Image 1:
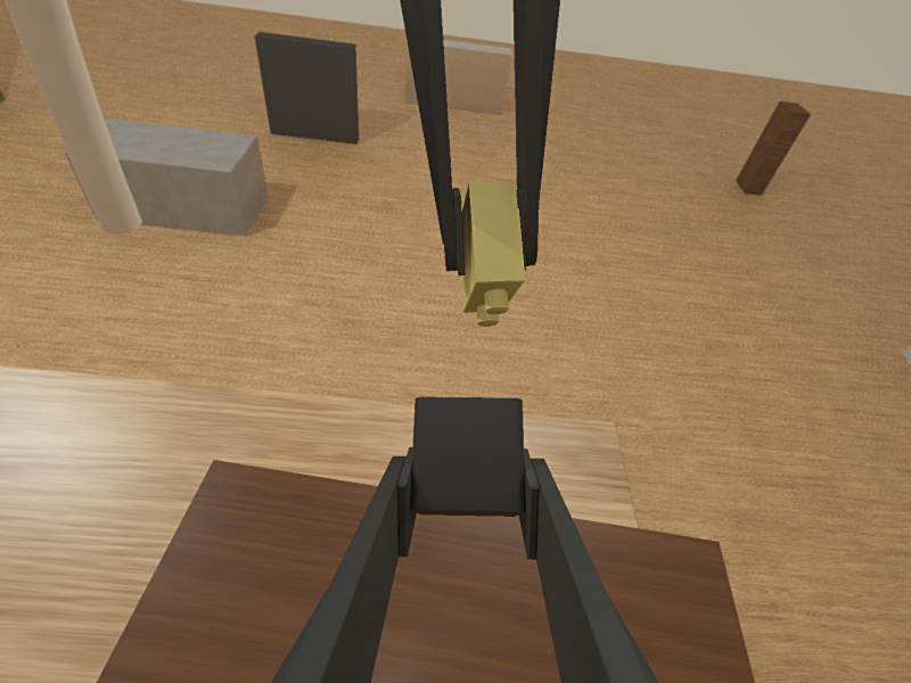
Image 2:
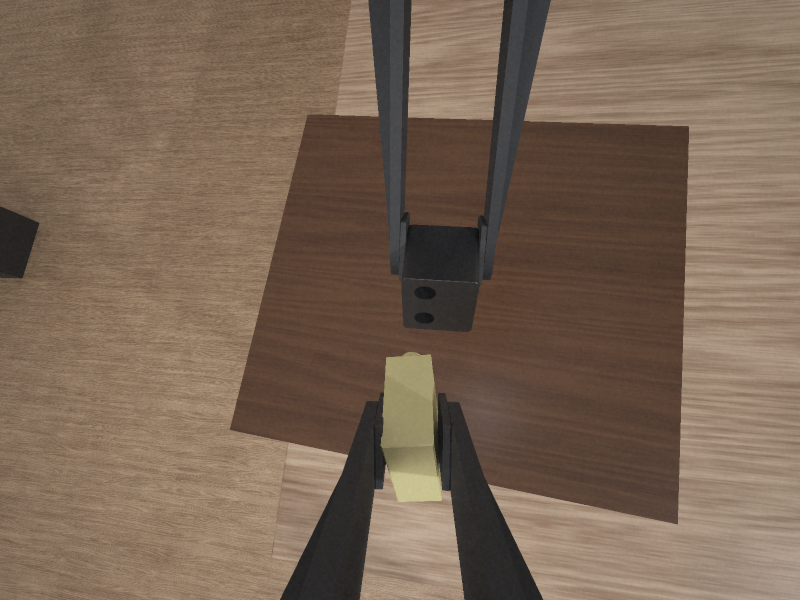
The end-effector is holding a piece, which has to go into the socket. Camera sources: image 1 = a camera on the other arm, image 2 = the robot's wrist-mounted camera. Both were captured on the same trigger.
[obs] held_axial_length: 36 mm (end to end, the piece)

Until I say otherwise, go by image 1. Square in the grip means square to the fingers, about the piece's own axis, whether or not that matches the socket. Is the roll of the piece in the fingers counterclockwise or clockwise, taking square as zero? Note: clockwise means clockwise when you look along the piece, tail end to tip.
Counterclockwise

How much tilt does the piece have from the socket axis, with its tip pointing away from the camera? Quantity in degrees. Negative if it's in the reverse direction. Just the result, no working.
+11

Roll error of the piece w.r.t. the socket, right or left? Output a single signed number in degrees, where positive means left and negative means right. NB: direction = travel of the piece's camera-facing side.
-6

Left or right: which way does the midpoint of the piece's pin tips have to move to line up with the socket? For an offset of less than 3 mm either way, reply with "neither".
neither

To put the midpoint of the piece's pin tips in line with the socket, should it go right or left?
Left

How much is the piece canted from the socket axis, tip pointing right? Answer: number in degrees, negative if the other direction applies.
+4

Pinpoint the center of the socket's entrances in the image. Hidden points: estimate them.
(487, 412)

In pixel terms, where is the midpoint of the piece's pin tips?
(492, 318)

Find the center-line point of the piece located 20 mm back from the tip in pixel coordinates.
(487, 254)

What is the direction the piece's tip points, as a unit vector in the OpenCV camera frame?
[0.06, 0.98, -0.18]

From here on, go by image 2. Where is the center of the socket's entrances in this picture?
(424, 306)

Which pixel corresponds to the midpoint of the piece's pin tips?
(414, 372)

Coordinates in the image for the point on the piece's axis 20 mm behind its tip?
(414, 426)

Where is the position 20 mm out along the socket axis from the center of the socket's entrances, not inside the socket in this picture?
(420, 353)

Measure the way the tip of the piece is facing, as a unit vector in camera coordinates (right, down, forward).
[0.03, -0.68, 0.74]

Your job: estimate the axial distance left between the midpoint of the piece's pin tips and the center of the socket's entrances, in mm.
28.1

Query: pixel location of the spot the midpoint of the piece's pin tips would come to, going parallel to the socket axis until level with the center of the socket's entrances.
(420, 304)

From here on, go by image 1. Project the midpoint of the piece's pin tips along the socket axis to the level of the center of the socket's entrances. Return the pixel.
(493, 411)

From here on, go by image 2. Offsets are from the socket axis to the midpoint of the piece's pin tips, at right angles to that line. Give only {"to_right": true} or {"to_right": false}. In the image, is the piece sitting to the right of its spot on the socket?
{"to_right": false}

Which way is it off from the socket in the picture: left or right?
Left
